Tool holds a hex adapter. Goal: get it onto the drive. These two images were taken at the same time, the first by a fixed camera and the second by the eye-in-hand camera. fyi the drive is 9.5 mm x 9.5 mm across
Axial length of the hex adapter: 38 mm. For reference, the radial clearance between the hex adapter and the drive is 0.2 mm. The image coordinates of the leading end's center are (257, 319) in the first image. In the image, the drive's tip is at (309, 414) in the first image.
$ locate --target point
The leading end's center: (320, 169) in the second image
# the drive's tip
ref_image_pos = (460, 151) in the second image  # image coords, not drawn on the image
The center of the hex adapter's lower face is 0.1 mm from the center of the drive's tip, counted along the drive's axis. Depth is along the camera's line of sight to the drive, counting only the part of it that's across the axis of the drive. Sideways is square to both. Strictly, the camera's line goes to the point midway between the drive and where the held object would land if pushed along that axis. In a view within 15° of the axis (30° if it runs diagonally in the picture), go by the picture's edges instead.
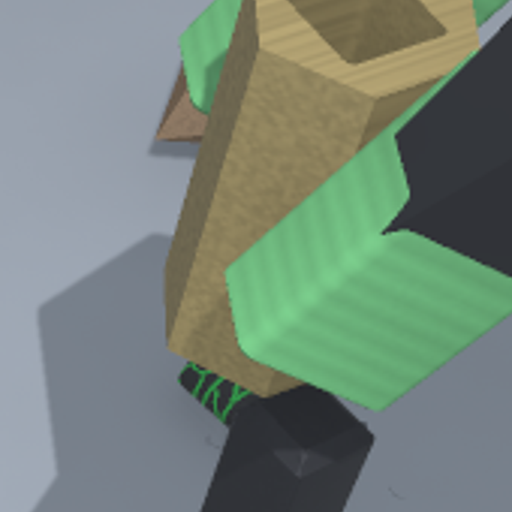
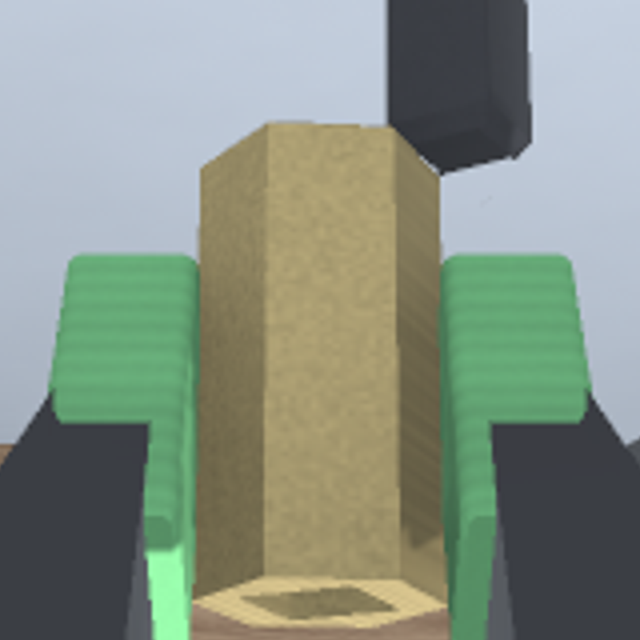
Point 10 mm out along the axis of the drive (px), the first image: (338, 343)
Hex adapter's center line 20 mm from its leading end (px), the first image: (310, 168)
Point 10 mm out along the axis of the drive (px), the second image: (463, 262)
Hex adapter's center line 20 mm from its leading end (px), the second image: (320, 391)
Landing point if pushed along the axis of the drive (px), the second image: (320, 167)
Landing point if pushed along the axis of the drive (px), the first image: (257, 320)
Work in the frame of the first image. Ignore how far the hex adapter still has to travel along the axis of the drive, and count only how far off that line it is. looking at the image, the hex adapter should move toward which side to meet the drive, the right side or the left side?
the right side
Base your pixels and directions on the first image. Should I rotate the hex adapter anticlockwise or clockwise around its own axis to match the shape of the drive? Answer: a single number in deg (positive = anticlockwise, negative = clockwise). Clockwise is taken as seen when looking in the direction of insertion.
+5.6
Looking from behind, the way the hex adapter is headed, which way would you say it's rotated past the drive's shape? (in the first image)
Clockwise.
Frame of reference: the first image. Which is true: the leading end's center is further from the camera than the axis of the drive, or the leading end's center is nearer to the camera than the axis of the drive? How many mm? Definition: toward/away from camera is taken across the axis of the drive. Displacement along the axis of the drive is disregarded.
Further, 9.5 mm
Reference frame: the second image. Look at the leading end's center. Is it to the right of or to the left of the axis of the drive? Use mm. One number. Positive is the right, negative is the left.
-11.8
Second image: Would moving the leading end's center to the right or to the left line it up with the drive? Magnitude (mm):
Right, 11.8 mm
